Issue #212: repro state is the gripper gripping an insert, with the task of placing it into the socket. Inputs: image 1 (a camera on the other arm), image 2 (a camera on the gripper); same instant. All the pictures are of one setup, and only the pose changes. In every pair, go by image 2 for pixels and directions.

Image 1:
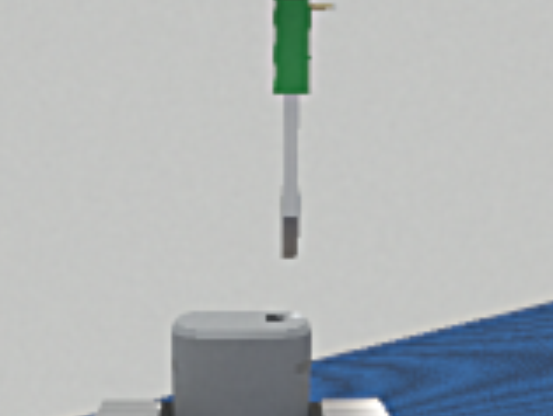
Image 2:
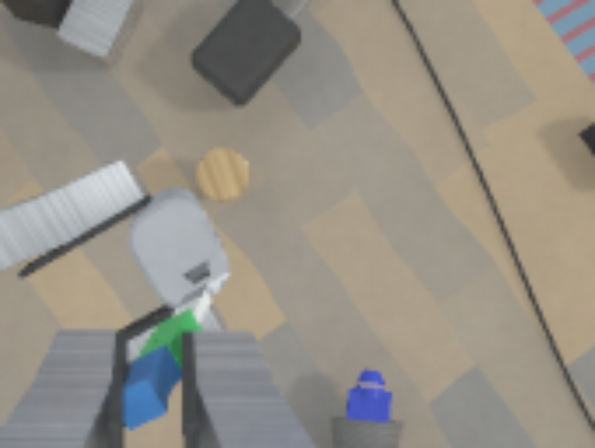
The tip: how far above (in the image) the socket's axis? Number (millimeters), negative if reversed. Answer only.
-2.6
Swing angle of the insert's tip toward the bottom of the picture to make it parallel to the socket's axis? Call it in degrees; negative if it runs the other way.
+5
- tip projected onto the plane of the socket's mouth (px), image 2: (197,286)

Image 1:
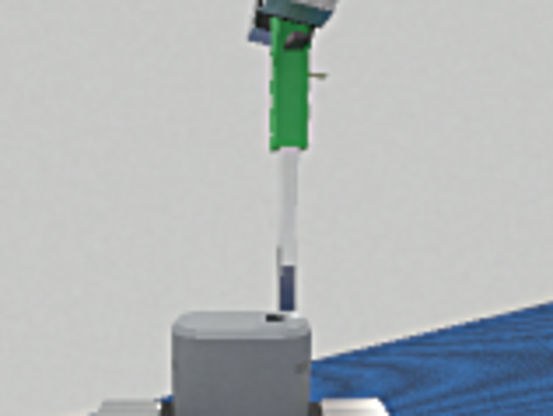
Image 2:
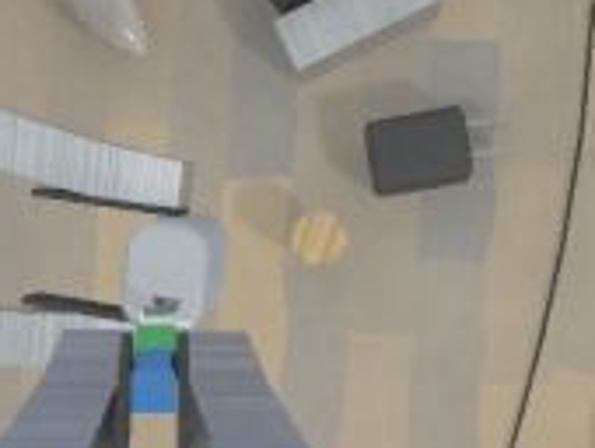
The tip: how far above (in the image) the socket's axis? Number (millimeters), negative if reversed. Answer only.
-1.4
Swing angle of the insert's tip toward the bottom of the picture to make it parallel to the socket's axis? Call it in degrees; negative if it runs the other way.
+2
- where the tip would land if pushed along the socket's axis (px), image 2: (158,311)

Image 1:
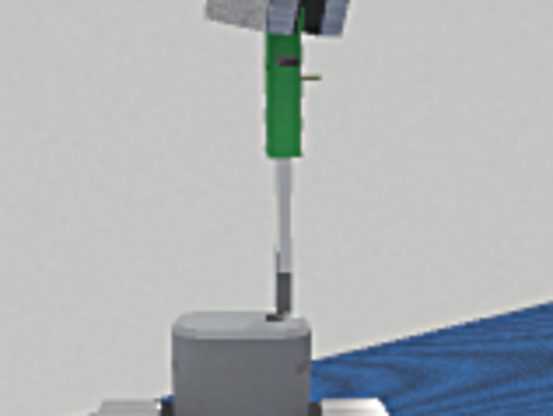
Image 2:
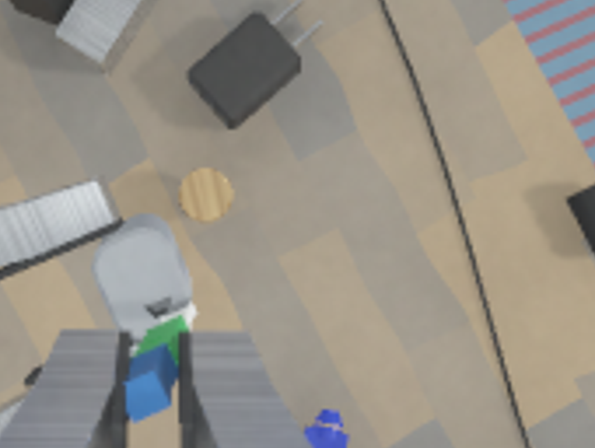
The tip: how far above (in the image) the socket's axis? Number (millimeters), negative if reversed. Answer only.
+0.4
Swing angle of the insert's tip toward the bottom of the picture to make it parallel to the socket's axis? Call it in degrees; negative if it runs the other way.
+2
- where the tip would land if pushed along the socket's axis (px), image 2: (182,306)

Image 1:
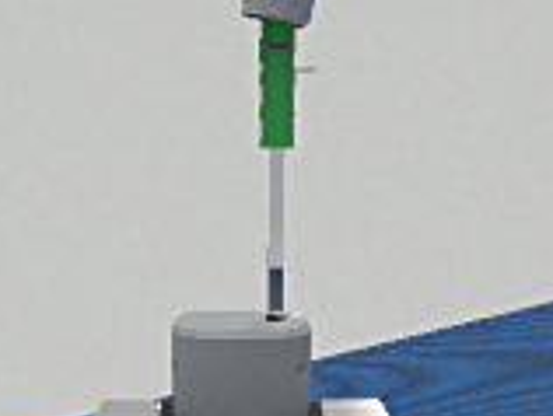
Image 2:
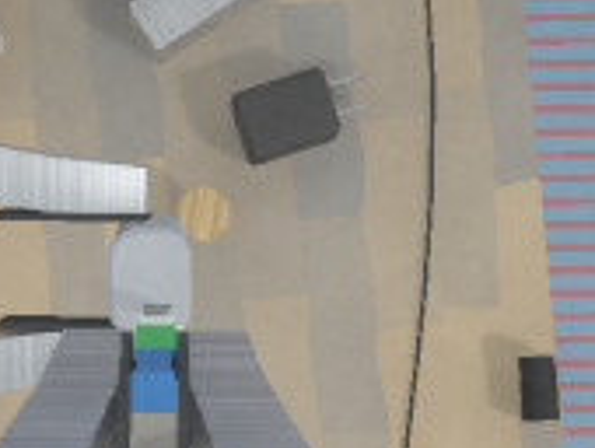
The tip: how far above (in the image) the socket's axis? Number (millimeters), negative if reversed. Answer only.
0.0
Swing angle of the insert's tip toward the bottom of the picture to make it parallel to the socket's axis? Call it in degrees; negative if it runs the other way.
0
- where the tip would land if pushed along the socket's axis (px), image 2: (156,311)

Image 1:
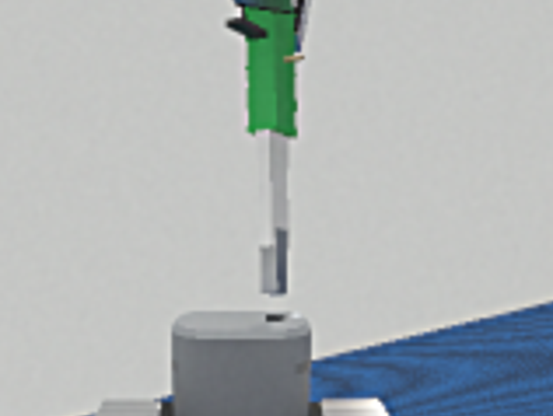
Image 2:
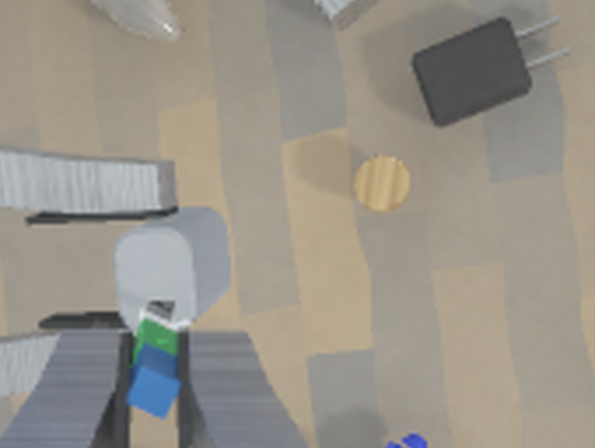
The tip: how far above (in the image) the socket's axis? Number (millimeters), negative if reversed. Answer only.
0.0
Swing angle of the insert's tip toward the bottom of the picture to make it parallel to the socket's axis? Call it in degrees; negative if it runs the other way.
-3
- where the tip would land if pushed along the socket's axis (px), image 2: (162,308)
